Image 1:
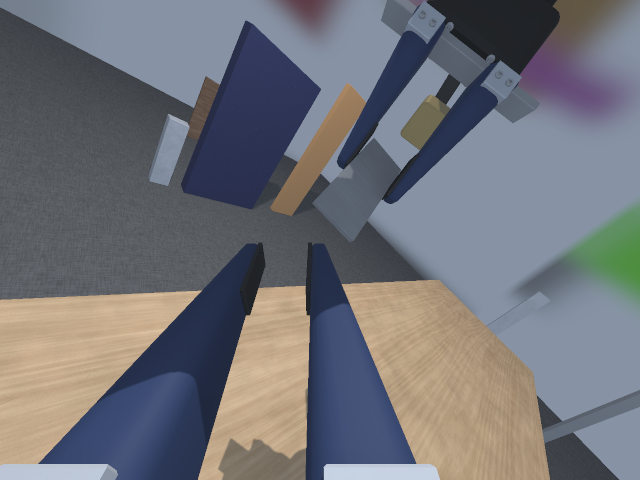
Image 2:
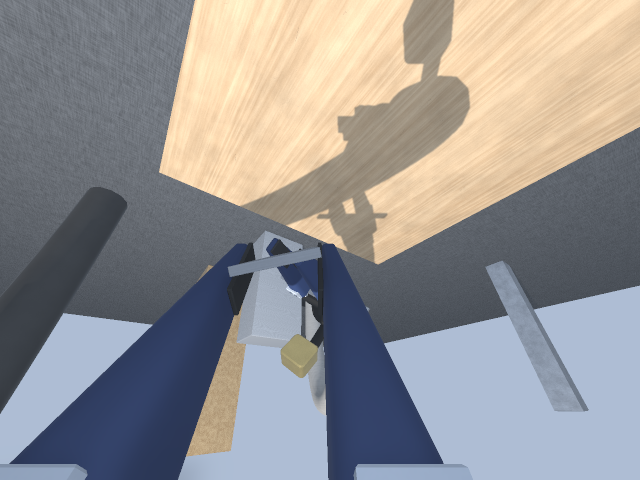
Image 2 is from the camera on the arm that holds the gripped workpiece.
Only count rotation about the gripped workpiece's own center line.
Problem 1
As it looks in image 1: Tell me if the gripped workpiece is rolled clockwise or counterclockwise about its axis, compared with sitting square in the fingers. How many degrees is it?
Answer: clockwise, 12°

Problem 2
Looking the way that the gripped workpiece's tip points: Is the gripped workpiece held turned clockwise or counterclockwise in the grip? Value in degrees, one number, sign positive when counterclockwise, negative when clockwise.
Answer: 12
